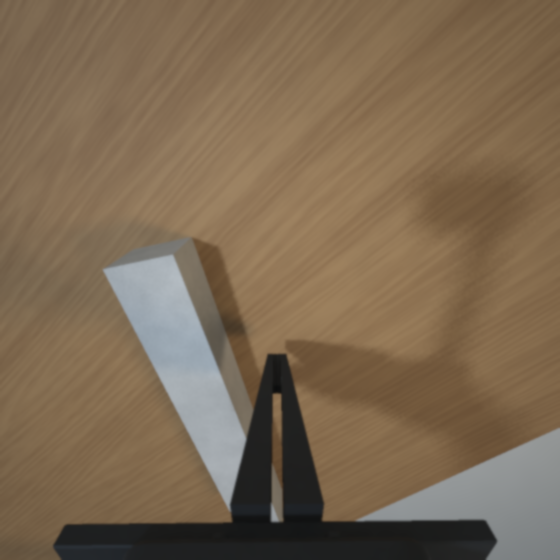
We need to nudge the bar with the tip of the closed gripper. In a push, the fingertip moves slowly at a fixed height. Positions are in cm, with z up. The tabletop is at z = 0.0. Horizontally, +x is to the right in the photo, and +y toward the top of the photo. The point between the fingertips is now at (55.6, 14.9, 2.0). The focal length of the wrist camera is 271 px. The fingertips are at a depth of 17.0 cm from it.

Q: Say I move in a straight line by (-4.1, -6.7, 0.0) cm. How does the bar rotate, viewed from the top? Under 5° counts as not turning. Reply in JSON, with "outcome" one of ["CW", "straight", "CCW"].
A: {"outcome": "straight"}
